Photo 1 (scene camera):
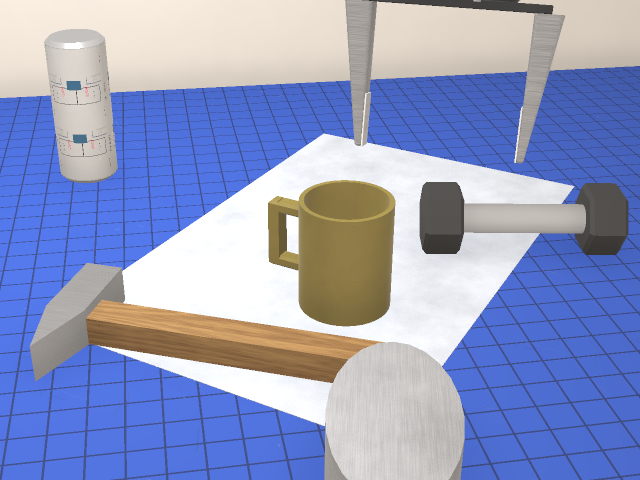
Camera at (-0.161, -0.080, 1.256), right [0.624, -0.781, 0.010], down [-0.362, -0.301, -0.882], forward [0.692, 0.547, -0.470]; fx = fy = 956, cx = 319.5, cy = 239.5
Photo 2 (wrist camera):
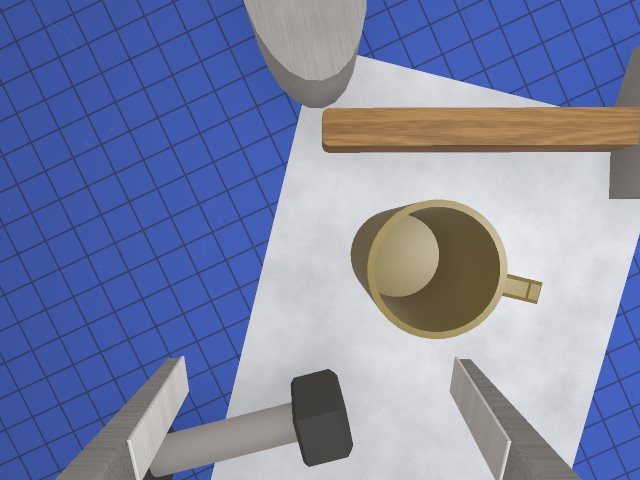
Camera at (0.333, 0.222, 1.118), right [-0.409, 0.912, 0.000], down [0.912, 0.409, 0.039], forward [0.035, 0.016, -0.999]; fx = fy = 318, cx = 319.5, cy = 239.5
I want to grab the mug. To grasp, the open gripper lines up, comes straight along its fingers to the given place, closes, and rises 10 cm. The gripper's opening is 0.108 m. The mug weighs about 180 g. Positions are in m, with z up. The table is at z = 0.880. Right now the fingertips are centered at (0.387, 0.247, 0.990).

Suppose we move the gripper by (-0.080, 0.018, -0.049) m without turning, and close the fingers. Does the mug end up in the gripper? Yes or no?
Yes

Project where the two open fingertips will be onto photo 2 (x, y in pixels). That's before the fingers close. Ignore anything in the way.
(309, 216) and (504, 217)
